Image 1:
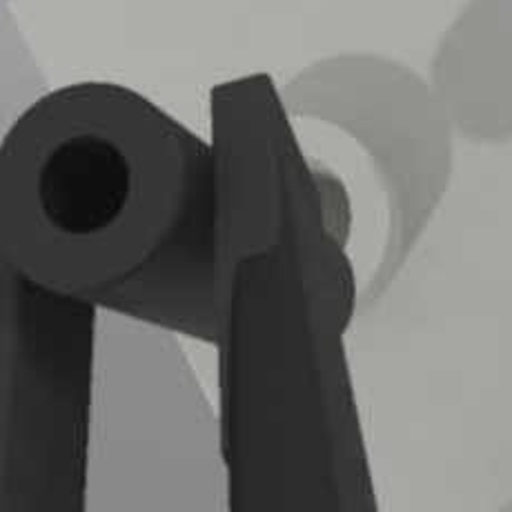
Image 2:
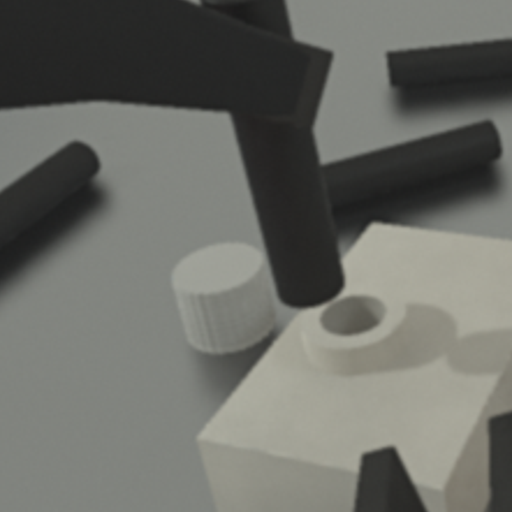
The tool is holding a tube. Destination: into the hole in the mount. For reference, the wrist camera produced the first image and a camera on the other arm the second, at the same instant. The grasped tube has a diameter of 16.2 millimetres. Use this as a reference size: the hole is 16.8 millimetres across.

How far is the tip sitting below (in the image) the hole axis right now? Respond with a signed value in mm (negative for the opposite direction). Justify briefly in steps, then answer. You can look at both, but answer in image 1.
Tip at [287, 291], hole at [287, 218]
Gap along the axis ≈ 17.1 mm
Pushed straight in, it lands at [321, 313]
Its miss has a component of 96.3 px toward the bottom of the picture
Scale that way ≈ 8.21 px/mm
Offset = 96.3 / 8.21 = 11.7 mm
Answer: 11.7
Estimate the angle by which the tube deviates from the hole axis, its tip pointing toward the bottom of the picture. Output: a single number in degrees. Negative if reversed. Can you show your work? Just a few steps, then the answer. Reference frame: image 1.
Tip at [287, 291]
50 mm back along its center line: [173, 231]
If it were straight, that would be at [154, 202]
The difference has a component of 29.7 px toward the bottom of the picture
At about 11.21 px/mm, that's 29.7 / 11.21 = 2.6 mm
Its back end leans asin(2.6 / 50) = 3° that way, so its tip points toward the top of the picture
Answer: -3
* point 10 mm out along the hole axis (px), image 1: [268, 202]
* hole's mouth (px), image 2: [353, 314]
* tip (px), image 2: [311, 286]
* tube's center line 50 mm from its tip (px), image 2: [267, 101]
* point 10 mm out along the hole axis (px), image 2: [347, 282]
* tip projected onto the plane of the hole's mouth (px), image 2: [322, 343]
